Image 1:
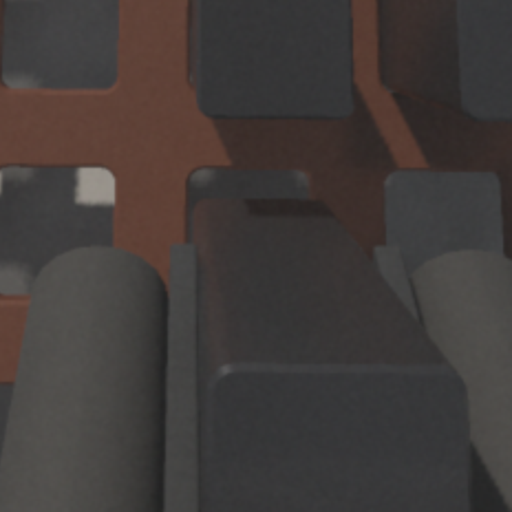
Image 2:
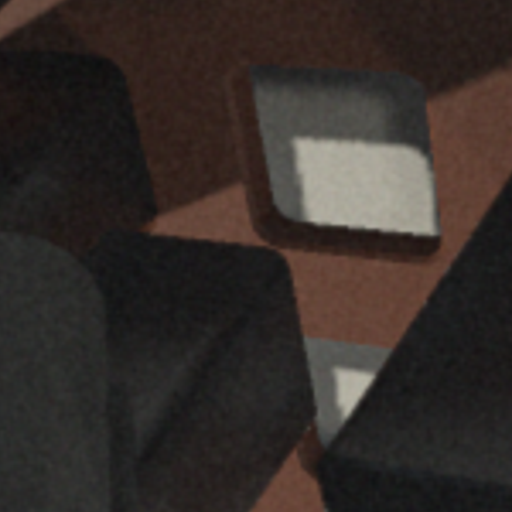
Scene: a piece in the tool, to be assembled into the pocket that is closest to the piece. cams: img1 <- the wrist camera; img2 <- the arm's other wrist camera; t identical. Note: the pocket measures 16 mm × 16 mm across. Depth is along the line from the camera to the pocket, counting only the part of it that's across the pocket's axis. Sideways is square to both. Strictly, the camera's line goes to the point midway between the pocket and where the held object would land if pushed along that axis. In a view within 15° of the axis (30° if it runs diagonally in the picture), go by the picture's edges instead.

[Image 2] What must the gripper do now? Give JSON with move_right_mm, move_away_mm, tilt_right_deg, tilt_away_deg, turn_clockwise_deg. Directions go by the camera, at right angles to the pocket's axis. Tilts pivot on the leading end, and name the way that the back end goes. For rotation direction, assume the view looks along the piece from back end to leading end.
{"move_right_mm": 0.2, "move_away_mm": -0.1, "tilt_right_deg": 0, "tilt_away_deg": 0, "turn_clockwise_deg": 0}
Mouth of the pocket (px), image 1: [250, 236]
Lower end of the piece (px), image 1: [262, 272]
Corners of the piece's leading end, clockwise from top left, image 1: [193, 197], [330, 198], [333, 350], [191, 349]
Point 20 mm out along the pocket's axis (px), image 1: [261, 273]
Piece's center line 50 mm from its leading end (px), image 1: [324, 465]
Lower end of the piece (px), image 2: [209, 324]
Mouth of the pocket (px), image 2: [334, 165]
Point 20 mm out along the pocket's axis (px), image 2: [215, 320]
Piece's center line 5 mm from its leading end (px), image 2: [177, 367]
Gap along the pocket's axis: 20.5 mm
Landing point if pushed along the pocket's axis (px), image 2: [331, 164]
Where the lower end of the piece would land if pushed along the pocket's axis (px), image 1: [250, 234]
